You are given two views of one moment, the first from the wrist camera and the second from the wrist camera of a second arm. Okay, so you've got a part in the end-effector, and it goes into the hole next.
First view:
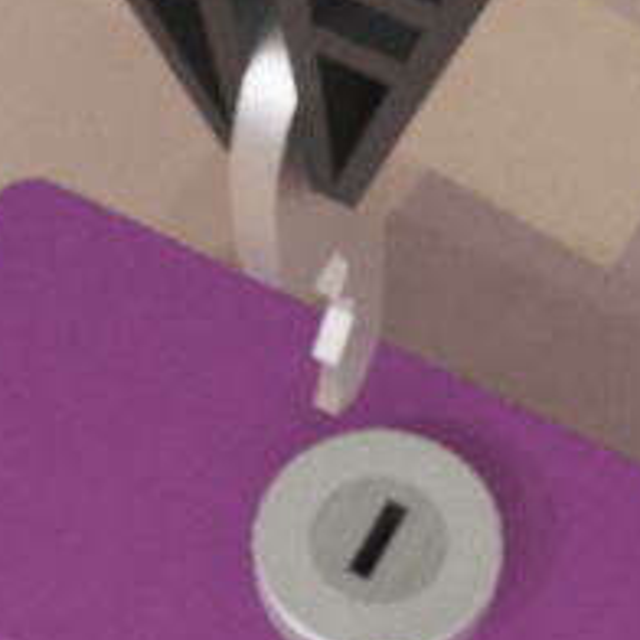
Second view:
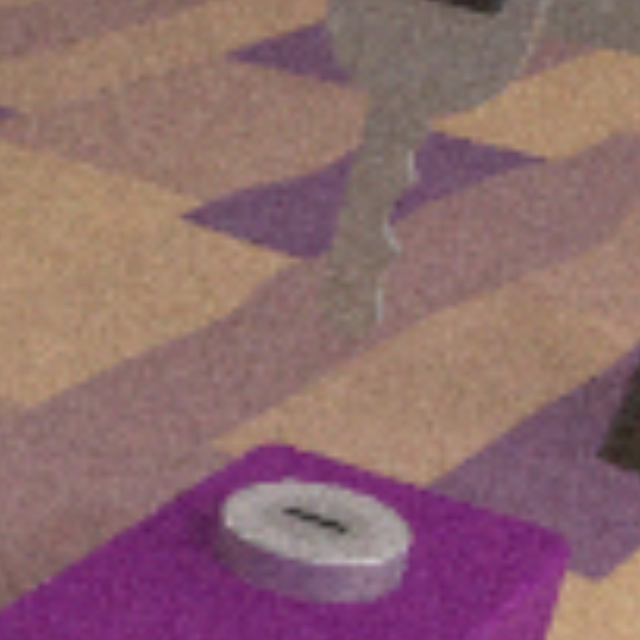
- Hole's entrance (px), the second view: x=316, y=520

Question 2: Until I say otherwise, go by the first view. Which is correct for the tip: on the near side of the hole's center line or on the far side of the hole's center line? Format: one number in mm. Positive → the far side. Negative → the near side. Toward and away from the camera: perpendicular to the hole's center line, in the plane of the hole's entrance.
1.7

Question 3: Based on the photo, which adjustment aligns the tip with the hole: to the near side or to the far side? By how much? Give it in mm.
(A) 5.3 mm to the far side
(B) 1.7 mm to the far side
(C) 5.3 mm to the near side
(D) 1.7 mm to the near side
D

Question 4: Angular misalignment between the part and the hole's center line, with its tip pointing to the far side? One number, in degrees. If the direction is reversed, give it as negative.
3.9
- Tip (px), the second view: x=343, y=333
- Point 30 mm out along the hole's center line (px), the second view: x=359, y=312
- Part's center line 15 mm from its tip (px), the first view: x=348, y=297
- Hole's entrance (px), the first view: x=378, y=539

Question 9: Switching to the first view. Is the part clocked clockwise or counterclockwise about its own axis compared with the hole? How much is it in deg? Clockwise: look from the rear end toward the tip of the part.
Counterclockwise, 1.5°
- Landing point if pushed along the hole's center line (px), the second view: x=304, y=528
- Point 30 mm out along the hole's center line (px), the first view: x=387, y=392
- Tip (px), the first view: x=348, y=383
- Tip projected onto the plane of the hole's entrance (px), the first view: x=346, y=523
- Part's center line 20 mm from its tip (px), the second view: x=385, y=181

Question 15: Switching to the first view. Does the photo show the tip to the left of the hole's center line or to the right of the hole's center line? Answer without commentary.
Left

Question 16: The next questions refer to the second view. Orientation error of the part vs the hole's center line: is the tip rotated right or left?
Left
